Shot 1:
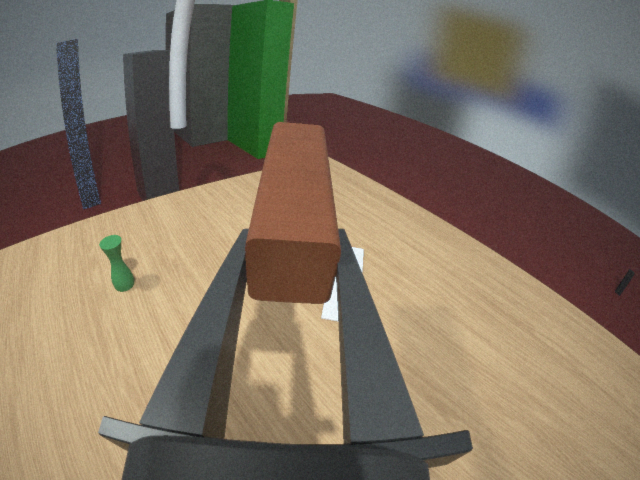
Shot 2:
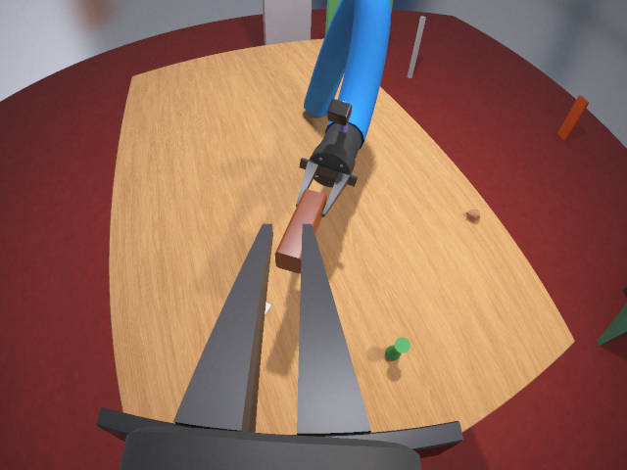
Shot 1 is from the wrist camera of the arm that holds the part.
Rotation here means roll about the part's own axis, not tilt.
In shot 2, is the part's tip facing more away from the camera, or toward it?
Toward
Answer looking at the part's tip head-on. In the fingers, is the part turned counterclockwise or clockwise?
Counterclockwise
